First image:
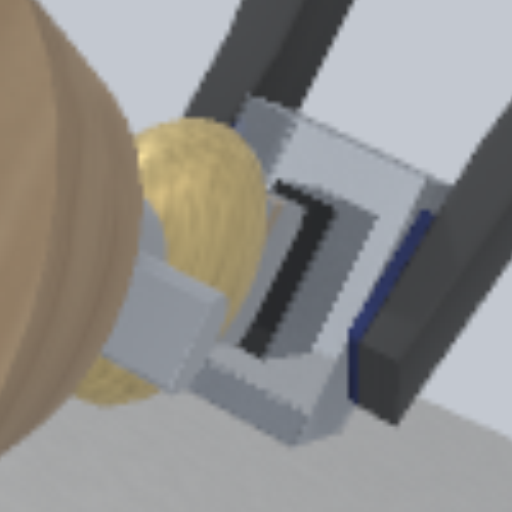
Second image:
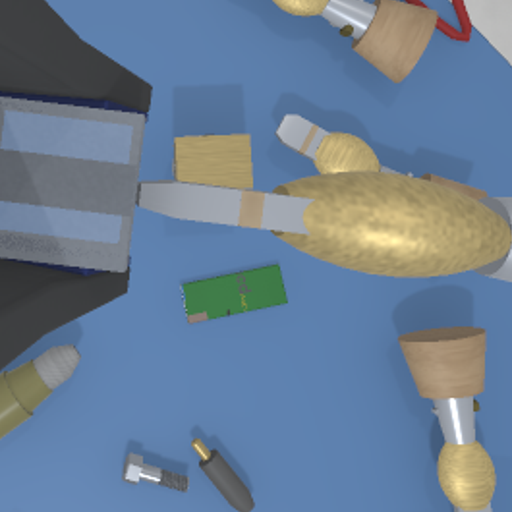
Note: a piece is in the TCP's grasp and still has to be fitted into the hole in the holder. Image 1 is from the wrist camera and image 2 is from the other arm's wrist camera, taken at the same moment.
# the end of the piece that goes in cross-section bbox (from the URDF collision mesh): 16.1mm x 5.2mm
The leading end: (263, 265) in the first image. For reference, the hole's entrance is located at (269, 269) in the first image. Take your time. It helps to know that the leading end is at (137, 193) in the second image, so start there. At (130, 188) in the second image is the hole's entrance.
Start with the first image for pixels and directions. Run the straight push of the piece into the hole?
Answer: Yes. It's lined up and straight, so push it straight in.
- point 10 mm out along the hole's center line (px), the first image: (245, 269)
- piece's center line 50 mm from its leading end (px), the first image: (112, 261)
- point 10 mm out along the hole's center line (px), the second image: (193, 196)
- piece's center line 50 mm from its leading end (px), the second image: (454, 232)
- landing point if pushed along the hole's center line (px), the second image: (130, 192)
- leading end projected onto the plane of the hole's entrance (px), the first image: (266, 265)
